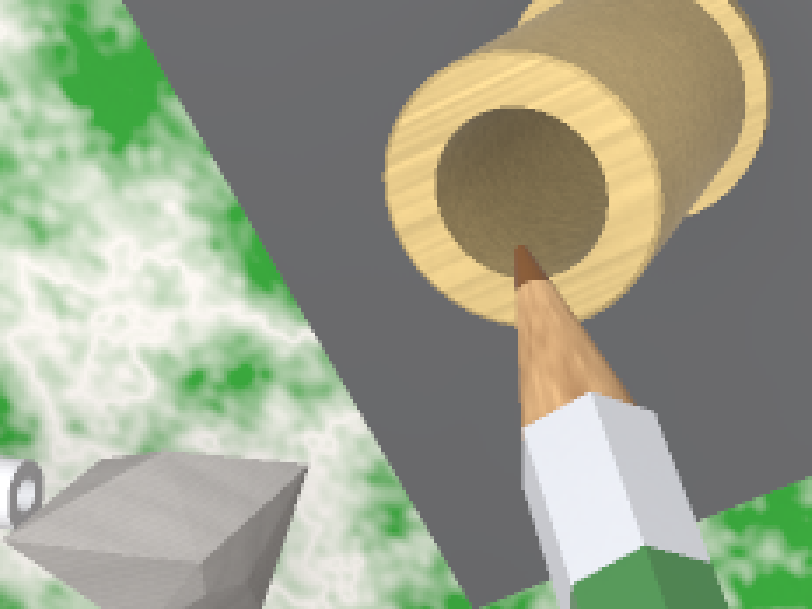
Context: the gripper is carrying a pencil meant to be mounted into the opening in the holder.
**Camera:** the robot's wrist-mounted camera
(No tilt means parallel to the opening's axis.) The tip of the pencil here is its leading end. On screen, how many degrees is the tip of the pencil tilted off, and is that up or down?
24°, up
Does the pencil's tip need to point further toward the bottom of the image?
Yes
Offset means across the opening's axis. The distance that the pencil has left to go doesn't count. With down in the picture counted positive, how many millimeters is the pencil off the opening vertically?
4.0 mm
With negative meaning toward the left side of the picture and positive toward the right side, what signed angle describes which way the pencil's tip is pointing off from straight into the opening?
-23°
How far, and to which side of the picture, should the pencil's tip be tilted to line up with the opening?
23° to the right
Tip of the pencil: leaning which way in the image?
Left
